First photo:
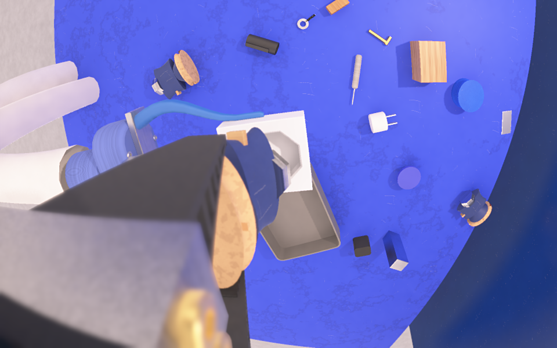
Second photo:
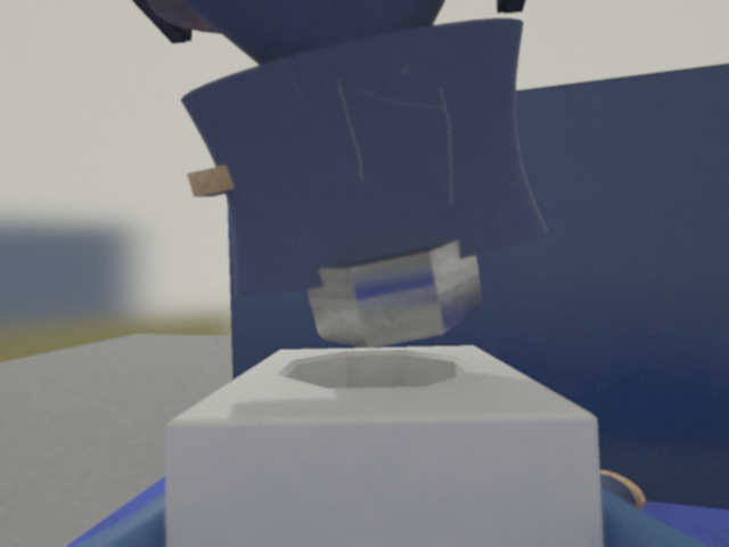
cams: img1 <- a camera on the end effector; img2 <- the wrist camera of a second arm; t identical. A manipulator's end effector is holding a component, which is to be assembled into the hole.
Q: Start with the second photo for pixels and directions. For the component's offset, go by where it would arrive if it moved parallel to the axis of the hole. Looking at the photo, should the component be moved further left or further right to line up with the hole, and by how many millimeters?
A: Further left, 4.6 mm

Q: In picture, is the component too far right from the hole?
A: Yes

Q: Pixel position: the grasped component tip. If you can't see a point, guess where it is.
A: (398, 314)

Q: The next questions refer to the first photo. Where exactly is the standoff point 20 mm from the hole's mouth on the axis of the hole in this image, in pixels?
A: (268, 173)

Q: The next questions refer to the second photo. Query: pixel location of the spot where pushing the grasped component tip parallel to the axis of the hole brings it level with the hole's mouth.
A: (399, 367)

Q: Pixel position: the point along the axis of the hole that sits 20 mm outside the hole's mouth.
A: (372, 261)

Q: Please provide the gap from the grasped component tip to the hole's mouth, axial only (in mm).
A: 9.6 mm

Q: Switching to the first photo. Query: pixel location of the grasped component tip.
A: (267, 173)

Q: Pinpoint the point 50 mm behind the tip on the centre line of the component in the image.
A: (224, 208)

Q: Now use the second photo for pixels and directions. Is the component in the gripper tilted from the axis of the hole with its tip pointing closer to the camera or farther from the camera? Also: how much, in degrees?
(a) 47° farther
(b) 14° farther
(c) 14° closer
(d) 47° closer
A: b

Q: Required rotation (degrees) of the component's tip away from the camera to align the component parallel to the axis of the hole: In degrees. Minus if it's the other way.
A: -14

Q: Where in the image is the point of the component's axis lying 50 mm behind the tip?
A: (341, 25)

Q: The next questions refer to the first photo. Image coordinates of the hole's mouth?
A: (272, 159)

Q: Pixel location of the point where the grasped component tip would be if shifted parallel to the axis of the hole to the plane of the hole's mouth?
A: (269, 166)

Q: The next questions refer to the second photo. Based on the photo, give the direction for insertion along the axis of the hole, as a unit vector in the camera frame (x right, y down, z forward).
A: [0.03, 1.00, -0.04]

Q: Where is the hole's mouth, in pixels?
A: (375, 364)

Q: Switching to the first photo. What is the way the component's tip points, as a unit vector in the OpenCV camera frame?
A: [0.34, -0.30, 0.89]

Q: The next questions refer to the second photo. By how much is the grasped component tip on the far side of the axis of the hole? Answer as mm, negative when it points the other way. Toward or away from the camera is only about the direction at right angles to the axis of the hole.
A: -2.5

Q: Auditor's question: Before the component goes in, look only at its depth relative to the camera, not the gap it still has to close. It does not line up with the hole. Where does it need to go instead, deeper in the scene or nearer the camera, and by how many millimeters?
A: Deeper in the scene, 2.5 mm
